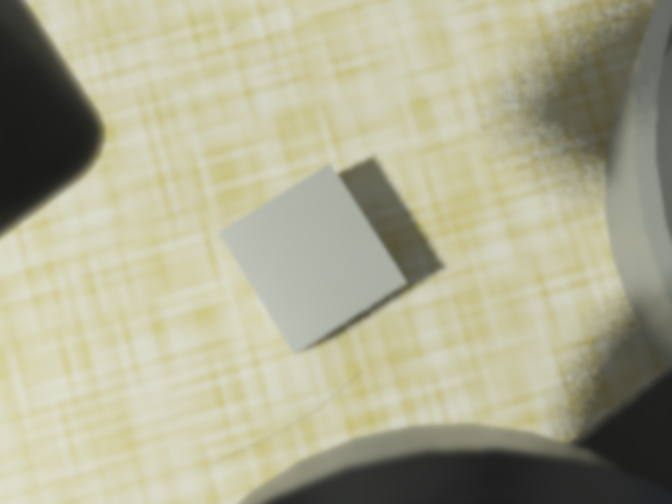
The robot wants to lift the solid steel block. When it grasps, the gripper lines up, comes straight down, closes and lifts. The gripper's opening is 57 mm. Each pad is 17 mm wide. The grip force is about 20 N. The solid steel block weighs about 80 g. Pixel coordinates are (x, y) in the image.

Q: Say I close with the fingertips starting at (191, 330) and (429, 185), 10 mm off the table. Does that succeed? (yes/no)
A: yes
